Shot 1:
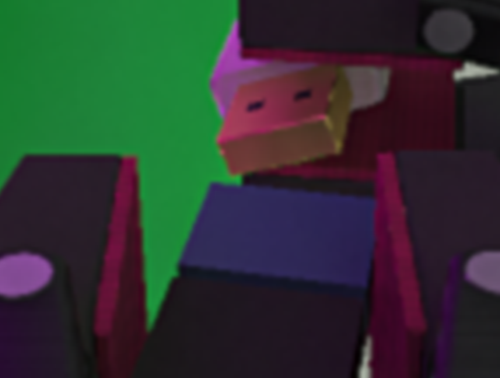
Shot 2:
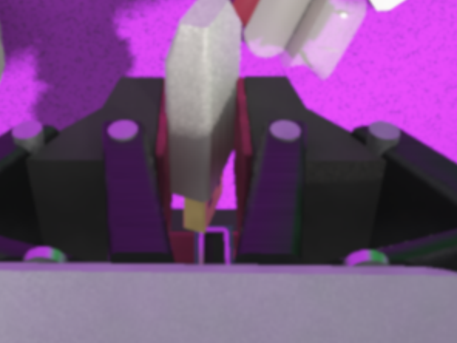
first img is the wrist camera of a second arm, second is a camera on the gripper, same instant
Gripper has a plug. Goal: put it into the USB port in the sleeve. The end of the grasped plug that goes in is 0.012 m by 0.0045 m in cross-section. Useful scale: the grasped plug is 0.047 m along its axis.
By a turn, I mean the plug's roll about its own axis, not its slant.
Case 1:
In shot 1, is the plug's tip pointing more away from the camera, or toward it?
toward
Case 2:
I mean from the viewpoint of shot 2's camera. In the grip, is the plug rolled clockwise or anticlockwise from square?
clockwise
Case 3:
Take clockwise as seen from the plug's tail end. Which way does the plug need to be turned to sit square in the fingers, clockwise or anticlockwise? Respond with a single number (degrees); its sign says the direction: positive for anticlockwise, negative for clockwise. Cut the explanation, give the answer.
20
